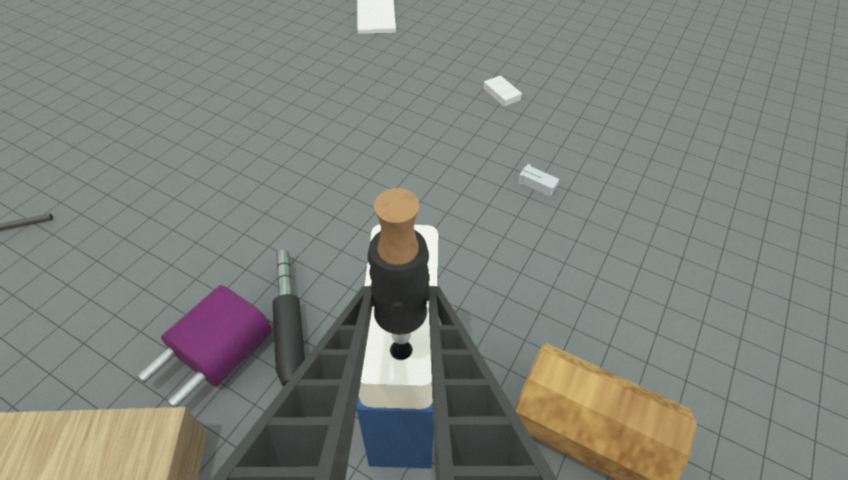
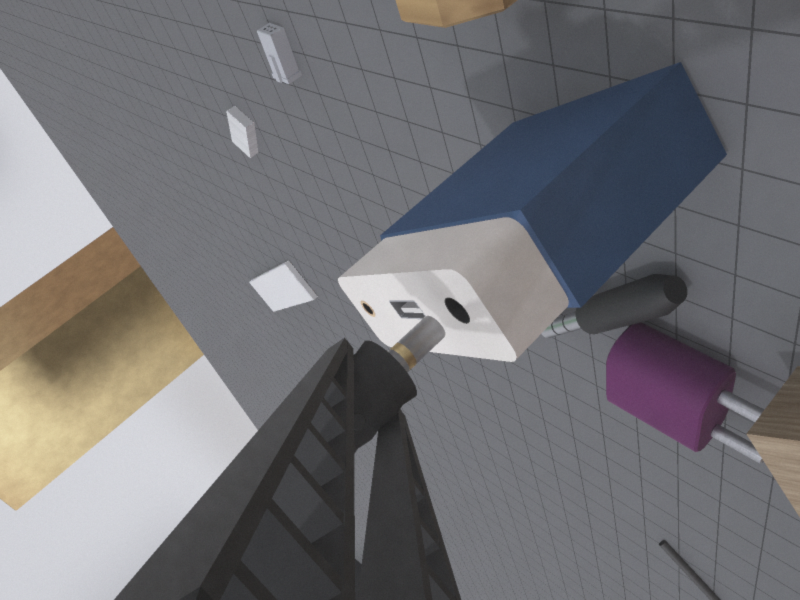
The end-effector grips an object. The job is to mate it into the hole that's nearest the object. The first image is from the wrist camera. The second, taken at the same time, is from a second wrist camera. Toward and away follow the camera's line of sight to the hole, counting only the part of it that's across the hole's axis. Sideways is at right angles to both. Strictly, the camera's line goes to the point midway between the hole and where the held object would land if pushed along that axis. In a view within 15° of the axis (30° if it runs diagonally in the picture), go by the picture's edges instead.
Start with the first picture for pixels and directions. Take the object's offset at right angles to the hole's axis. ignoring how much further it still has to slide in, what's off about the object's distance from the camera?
it's too far

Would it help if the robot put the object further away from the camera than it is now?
No

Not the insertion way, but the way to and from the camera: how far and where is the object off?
1.9 mm too far from the camera
